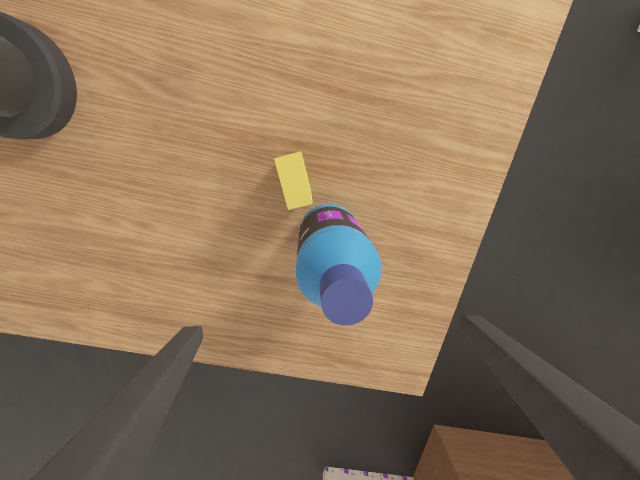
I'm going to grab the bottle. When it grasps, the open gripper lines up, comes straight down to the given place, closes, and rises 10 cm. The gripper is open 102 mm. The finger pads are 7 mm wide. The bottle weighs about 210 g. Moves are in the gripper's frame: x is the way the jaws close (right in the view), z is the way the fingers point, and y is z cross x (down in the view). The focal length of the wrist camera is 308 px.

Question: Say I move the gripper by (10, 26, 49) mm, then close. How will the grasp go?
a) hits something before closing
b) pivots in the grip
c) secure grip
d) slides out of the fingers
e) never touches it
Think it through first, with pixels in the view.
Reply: Open fingertips: (254, 321) and (431, 314)
Their height above the table: 134 mm
Way in: clear.
The fingers overlap it by 8 mm from their tips.
They meet a corner or a slope.
That's too steep for friction to hold.
Answer: d

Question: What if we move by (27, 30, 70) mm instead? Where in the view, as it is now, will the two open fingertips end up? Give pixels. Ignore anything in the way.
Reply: (286, 307) and (444, 302)

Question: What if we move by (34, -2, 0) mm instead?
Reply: (290, 323) and (544, 313)

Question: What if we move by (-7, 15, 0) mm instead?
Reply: (188, 364) and (438, 353)

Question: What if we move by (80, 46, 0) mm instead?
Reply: (398, 416) and (621, 405)

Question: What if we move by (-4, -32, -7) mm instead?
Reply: (172, 261) and (470, 252)

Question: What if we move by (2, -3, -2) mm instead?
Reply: (206, 326) and (469, 316)

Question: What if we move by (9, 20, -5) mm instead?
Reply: (227, 382) and (481, 370)

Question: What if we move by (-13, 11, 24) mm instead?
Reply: (194, 324) and (408, 316)
